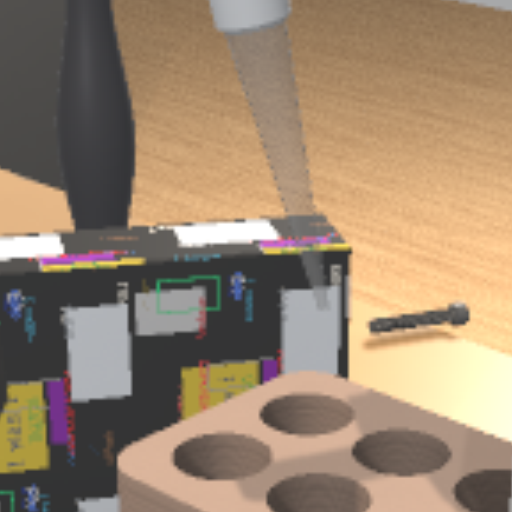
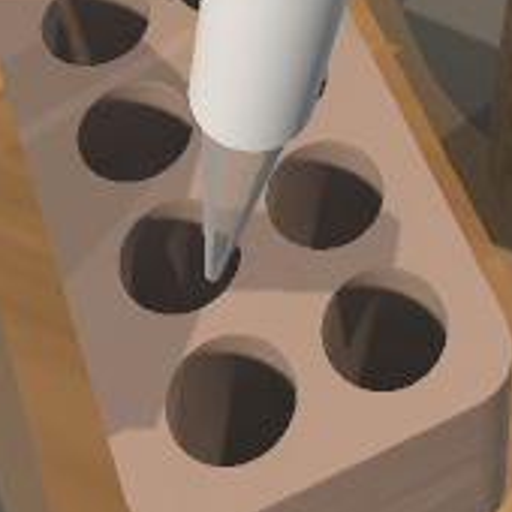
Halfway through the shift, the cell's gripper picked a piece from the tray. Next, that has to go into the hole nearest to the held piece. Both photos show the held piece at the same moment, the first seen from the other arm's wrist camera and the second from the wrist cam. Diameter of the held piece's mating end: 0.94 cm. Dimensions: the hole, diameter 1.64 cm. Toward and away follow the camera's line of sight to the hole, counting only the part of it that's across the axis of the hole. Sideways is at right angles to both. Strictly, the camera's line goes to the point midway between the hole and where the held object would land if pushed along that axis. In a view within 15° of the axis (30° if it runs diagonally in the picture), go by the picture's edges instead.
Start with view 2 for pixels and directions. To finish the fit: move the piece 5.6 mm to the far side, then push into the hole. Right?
No. That move goes the wrong way. Tilt the piece's back end 9 degrees left and 10 degrees to the far side, pivoting on its tip. Shift the piece 5.6 mm to the near side. Then push it straight in.
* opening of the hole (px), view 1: (307, 413)
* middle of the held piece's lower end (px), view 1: (323, 307)
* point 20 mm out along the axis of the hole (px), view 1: (308, 308)
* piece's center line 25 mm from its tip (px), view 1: (288, 163)
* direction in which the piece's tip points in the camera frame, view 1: [0.19, 0.88, 0.44]
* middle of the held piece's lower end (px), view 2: (213, 273)
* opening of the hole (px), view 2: (231, 398)
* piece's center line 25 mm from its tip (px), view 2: (231, 189)
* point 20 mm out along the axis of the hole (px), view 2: (210, 332)
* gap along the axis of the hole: 22.4 mm
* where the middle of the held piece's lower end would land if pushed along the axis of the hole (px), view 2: (236, 350)
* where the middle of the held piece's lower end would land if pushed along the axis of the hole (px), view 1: (321, 428)
